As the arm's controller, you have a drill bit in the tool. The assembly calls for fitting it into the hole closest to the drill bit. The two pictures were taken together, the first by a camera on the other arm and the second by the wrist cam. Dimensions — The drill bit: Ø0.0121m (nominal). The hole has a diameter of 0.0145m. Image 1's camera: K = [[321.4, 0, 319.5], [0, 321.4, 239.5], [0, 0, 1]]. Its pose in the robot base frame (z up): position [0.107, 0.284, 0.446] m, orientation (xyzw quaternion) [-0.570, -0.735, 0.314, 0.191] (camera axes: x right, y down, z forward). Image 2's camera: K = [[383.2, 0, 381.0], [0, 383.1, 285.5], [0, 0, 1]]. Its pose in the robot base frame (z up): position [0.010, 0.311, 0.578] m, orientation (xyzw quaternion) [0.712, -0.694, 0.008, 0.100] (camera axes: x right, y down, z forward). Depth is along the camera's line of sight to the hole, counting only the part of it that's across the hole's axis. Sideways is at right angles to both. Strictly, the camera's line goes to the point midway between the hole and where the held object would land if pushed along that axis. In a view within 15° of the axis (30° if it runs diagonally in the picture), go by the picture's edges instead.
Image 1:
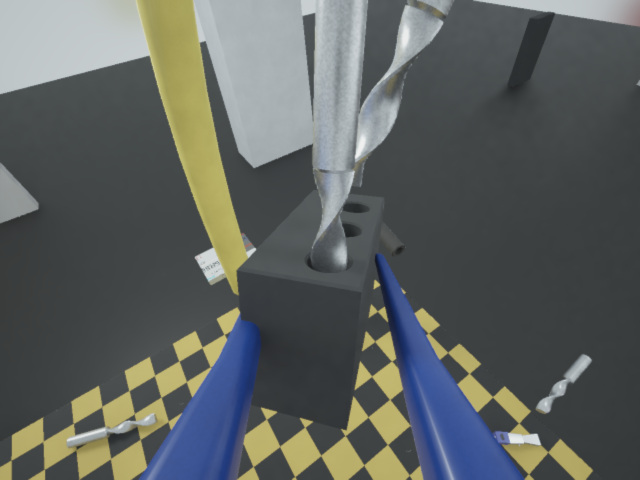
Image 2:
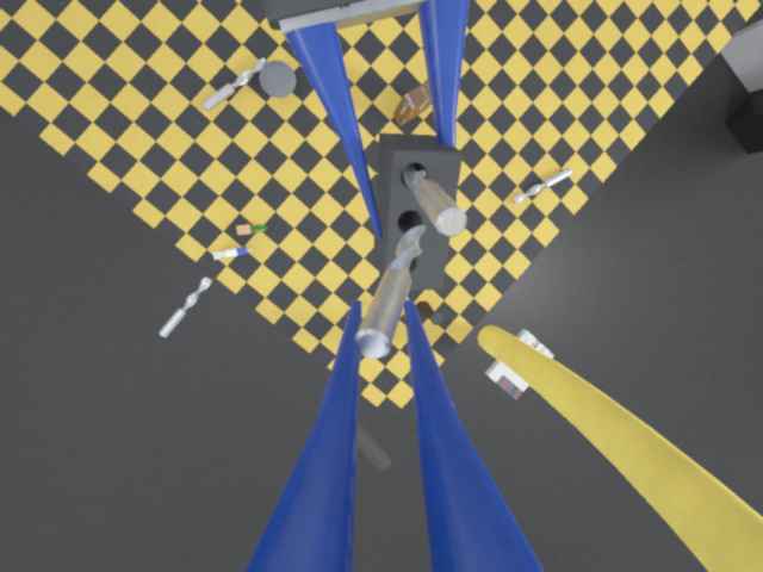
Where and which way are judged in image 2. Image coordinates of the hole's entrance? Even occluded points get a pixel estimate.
[409, 222]
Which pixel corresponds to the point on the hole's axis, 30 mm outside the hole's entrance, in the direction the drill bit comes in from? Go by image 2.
[420, 242]
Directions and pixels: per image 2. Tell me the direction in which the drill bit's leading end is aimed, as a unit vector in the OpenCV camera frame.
[0.22, -0.49, 0.84]
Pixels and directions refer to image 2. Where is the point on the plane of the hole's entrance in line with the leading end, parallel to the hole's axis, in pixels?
[409, 219]
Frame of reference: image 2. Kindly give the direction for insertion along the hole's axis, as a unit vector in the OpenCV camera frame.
[-0.13, -0.49, 0.86]
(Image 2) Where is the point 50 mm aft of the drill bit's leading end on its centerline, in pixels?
[399, 274]
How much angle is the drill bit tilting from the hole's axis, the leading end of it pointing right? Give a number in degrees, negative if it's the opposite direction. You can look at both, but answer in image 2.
17.8
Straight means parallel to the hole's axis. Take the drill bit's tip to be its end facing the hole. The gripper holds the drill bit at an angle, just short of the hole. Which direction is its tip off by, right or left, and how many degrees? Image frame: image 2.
Right, 17.8 degrees
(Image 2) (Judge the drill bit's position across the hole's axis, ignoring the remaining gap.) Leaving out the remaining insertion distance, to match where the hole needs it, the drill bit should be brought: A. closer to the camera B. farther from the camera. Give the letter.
B
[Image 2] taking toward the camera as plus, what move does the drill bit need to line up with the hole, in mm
-1.8 mm
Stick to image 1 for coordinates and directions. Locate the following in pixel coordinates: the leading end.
[347, 182]
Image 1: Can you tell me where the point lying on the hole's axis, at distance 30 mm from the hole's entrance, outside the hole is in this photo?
[349, 152]
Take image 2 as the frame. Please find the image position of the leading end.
[416, 231]
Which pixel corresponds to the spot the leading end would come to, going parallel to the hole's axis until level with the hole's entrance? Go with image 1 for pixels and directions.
[344, 230]
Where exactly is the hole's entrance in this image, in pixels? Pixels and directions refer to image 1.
[344, 228]
